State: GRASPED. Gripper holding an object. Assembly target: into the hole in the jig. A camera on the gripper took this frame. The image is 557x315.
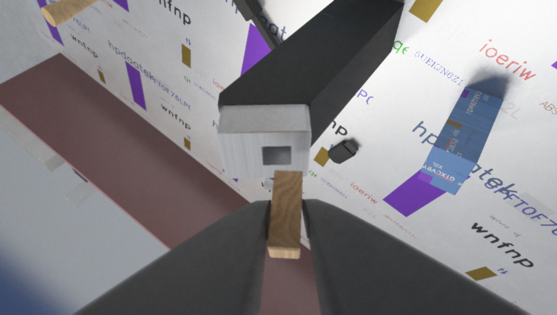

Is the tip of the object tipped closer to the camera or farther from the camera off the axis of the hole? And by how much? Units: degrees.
Closer, 8°
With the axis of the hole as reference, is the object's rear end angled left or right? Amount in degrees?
Left, 5°
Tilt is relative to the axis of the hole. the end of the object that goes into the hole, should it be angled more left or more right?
left
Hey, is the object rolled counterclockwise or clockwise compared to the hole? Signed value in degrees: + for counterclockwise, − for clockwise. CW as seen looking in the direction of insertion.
1
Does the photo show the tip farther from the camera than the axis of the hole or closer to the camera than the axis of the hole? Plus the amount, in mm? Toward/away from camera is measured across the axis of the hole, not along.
Closer, 3.2 mm
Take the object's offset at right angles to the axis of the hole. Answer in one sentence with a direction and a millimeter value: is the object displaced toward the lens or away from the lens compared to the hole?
It is displaced 3.2 mm toward the lens.
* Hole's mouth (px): (276, 155)
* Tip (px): (288, 176)
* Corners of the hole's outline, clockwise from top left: (261, 146), (291, 145), (291, 164), (262, 165)
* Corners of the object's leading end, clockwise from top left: (276, 170), (301, 171), (300, 182), (277, 181)
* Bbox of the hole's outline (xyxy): [261, 145, 291, 165]
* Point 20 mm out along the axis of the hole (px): (277, 188)
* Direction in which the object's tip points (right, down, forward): [0.07, -0.85, 0.52]
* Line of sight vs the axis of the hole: 50°
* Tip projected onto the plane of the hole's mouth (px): (287, 151)
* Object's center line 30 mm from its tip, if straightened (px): (291, 233)
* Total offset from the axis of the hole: 6.5 mm
